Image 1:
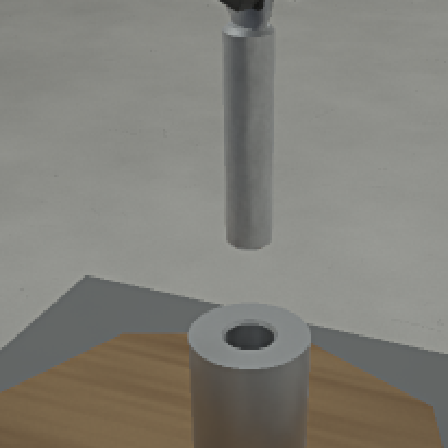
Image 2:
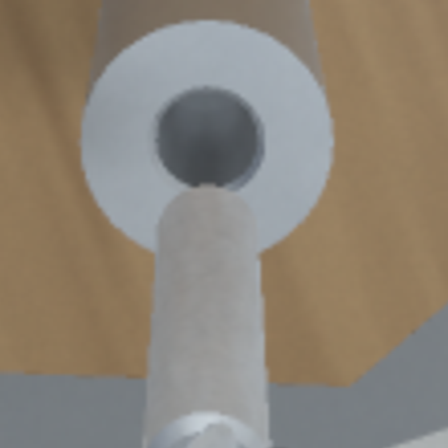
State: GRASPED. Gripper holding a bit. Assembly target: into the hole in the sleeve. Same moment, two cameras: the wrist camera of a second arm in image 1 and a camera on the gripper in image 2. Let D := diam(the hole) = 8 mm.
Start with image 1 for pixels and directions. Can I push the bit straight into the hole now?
Yes. It's lined up and straight, so slide it straight in.
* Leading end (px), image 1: x=249, y=241
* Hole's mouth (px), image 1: x=249, y=334
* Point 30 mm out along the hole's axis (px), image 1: x=249, y=155
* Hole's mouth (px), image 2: x=206, y=142
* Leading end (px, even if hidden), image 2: x=207, y=229
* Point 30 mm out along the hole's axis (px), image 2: x=208, y=323
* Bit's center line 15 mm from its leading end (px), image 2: x=207, y=332
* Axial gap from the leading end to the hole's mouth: 16.3 mm
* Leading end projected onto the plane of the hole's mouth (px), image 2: x=206, y=141
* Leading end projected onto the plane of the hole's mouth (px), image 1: x=249, y=334
